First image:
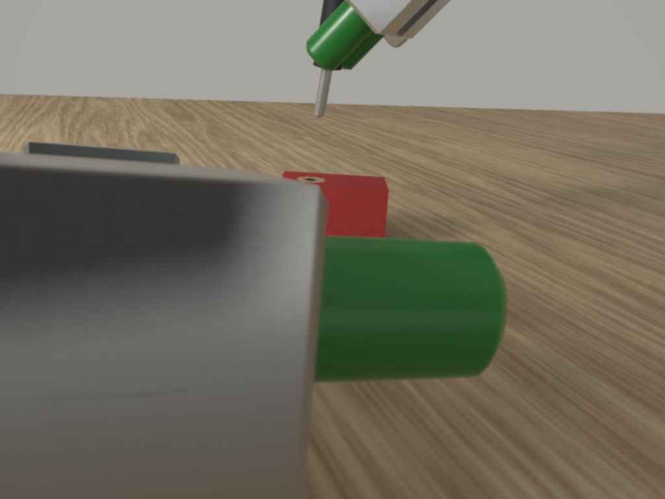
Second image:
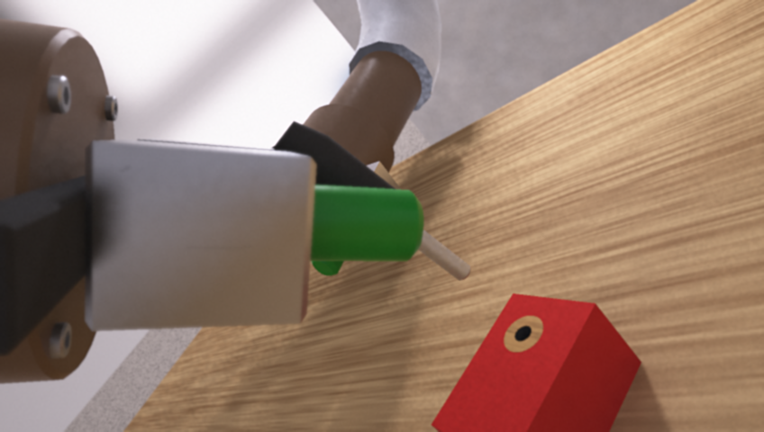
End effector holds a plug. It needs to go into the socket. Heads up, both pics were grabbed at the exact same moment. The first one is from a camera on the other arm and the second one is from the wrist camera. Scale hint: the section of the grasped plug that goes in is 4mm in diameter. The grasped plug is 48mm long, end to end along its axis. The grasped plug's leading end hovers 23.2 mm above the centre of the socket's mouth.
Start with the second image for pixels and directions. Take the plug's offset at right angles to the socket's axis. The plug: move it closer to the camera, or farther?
Farther
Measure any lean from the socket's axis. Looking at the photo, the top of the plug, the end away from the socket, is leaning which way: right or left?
left
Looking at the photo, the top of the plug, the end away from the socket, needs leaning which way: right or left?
right
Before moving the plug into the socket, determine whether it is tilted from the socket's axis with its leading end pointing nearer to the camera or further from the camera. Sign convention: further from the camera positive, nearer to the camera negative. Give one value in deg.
-5
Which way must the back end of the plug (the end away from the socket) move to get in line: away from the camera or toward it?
Toward it
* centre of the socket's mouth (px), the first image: (311, 179)
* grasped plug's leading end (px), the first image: (318, 116)
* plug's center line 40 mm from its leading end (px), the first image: (338, 1)
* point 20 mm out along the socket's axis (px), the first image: (313, 125)
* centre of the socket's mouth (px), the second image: (523, 333)
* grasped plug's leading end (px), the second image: (465, 274)
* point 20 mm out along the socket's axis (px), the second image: (473, 278)
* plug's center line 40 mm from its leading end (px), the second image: (317, 159)
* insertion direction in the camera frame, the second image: [0.64, 0.69, 0.33]
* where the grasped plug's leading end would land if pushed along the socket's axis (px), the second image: (524, 340)
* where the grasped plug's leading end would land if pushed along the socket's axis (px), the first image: (315, 179)
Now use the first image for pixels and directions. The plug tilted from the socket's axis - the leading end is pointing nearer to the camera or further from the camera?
further
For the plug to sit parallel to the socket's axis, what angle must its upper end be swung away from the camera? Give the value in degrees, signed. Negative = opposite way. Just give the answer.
9
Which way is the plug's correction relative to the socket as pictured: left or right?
Left
